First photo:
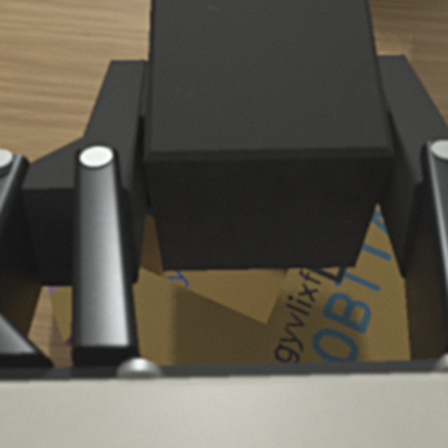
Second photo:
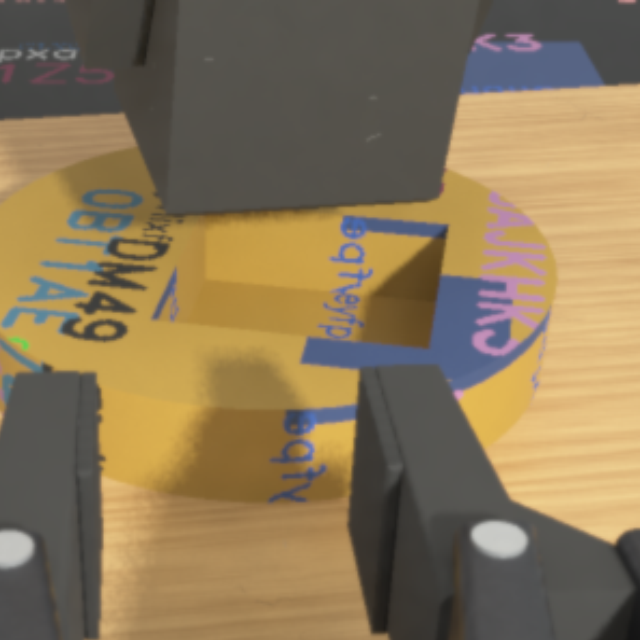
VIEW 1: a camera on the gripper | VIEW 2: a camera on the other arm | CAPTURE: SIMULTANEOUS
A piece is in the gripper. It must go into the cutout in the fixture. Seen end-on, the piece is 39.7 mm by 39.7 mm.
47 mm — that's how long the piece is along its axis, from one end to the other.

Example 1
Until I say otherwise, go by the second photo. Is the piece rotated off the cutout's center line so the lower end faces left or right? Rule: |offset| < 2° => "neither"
Left
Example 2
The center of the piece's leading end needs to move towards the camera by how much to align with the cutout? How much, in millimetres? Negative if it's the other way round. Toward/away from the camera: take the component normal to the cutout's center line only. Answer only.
0.4
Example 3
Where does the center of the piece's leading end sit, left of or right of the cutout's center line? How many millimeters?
Left, 7.1 mm
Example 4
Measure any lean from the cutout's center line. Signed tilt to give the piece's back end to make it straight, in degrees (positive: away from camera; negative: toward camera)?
+3°
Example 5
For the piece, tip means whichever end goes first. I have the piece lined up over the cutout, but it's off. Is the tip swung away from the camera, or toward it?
Away from the camera.
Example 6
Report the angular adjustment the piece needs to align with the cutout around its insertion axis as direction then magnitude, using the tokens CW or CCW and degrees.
CW 25
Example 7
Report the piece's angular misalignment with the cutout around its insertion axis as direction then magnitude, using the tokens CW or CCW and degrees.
CCW 25
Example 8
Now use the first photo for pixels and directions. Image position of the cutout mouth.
[220, 212]
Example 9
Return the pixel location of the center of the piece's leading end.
[254, 188]
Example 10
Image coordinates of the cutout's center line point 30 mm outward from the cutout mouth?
[226, 157]
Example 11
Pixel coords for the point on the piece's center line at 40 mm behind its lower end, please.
[261, 79]
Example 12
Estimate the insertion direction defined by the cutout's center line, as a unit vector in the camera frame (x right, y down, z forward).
[-0.04, 0.47, 0.88]
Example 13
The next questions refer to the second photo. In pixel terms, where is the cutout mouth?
[307, 269]
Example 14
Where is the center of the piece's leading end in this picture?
[267, 148]
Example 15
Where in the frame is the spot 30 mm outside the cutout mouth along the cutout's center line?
[318, 83]
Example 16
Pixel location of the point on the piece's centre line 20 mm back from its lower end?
[281, 17]
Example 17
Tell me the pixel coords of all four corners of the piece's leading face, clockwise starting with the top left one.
[122, 99], [347, 89], [426, 202], [172, 216]
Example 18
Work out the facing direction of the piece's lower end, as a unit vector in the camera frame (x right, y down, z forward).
[-0.05, 0.75, 0.66]
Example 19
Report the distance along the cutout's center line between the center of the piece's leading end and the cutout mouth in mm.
19.8 mm
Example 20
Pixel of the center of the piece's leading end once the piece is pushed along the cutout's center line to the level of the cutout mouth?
[262, 266]
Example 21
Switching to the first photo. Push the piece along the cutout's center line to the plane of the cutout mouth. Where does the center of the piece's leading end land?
[247, 222]
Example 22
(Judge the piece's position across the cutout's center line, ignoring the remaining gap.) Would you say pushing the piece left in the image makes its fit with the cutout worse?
No
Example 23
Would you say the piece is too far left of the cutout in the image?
No
